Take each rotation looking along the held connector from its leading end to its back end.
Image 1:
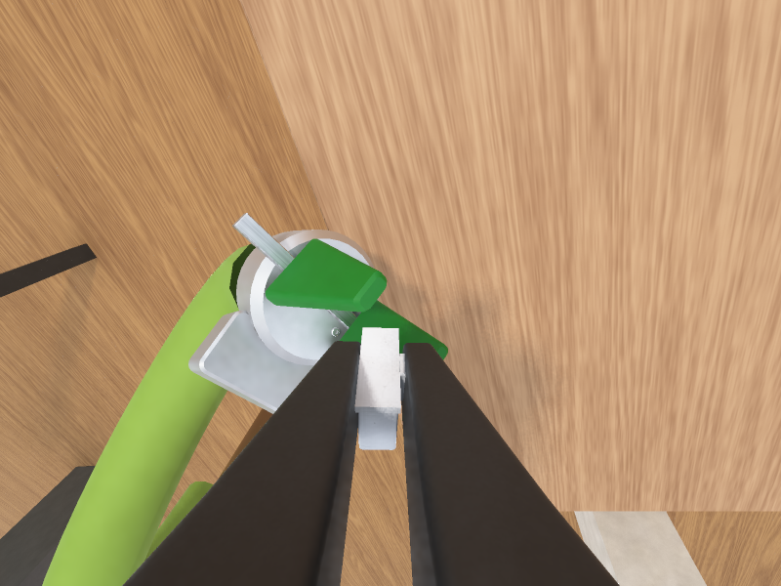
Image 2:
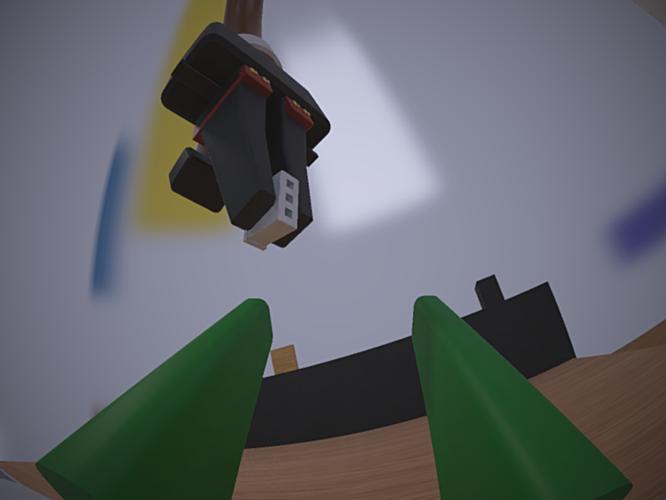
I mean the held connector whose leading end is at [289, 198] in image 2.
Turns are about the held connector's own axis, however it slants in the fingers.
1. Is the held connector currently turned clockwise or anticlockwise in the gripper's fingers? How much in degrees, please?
0.0 degrees
